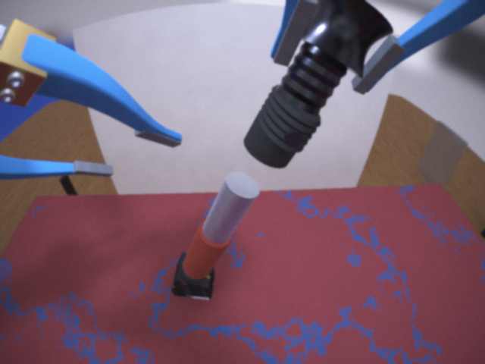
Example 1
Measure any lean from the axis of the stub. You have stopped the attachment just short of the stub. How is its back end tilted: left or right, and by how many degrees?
Right, 2°
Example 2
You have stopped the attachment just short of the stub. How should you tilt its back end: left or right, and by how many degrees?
Left, 2°
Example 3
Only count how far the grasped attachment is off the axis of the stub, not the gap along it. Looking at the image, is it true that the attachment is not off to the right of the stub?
No
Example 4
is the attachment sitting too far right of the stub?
yes
